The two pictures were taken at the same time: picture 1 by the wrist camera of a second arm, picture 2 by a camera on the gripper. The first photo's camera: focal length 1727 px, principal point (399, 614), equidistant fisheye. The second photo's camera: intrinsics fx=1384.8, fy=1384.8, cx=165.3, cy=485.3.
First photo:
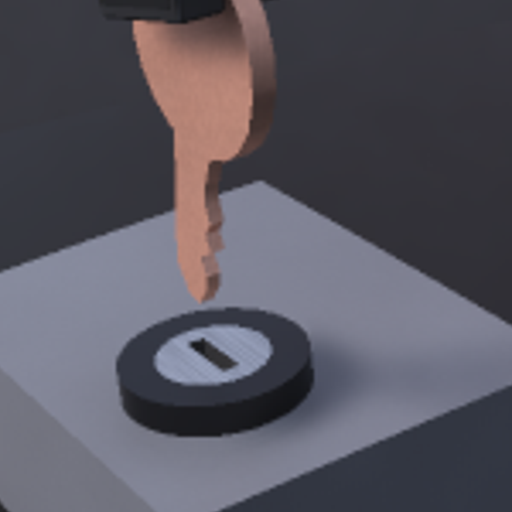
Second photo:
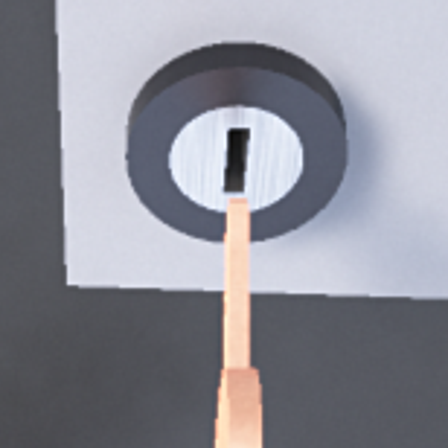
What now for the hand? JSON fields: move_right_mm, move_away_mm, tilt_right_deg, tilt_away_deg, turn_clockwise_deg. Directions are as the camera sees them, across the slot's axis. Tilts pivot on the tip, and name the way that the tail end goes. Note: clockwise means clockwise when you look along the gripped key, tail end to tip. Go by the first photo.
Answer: {"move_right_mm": 0.4, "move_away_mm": -0.6, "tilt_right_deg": -5, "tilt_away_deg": 11, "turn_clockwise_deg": 0}
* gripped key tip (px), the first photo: (201, 295)
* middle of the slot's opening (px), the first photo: (213, 354)
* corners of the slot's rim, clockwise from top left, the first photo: (186, 344), (203, 338), (240, 365), (223, 371)
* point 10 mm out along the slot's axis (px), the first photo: (203, 282)
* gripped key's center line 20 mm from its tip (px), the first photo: (200, 157)
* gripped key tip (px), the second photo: (236, 205)
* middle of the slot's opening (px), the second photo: (236, 161)
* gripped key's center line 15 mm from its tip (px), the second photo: (235, 327)
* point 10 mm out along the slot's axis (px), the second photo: (237, 223)
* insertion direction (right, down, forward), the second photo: [0.02, -0.79, 0.61]
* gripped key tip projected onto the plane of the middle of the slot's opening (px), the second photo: (235, 155)
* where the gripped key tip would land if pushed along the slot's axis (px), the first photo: (209, 352)
